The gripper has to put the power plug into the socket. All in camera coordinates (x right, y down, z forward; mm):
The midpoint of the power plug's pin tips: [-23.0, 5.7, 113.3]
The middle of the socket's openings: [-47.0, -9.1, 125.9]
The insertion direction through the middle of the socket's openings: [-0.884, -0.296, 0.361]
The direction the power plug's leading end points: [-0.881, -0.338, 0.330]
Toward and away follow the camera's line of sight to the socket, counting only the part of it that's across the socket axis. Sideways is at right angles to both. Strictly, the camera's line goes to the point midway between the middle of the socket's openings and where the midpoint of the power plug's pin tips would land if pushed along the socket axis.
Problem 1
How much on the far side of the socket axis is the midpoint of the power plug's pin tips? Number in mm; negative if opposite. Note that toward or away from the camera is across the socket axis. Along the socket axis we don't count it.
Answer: -1.2

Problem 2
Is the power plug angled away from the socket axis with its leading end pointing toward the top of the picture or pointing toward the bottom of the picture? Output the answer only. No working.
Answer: up

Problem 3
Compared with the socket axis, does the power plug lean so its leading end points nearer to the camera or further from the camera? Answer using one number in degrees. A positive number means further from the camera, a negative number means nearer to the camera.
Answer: -2

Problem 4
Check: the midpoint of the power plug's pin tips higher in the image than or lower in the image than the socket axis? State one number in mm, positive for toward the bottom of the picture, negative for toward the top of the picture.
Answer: 6.6
